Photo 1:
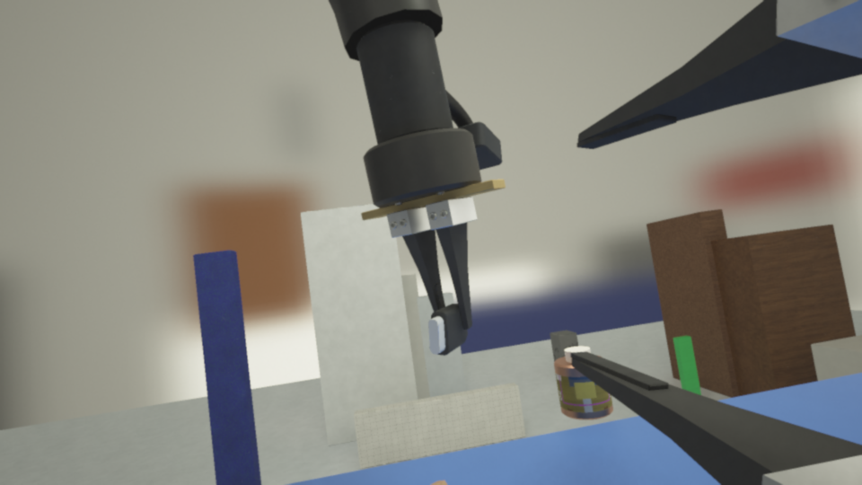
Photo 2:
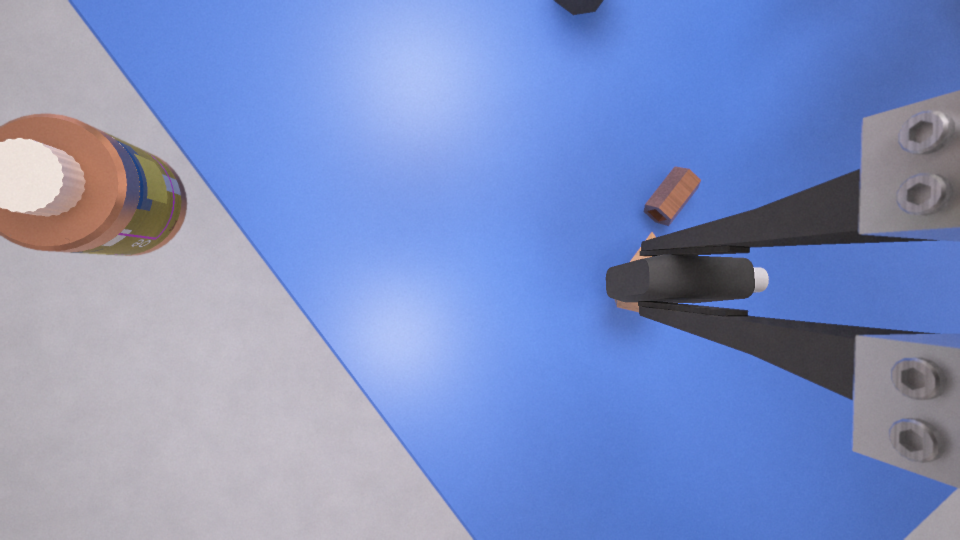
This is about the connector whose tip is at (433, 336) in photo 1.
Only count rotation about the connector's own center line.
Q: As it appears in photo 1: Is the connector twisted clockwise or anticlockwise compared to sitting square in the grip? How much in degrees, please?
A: clockwise, 7 degrees
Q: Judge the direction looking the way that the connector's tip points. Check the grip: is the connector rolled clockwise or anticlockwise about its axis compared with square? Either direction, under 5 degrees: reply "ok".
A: anticlockwise
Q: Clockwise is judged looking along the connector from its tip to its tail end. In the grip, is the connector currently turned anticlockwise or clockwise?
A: clockwise
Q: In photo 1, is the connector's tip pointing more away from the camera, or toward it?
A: toward
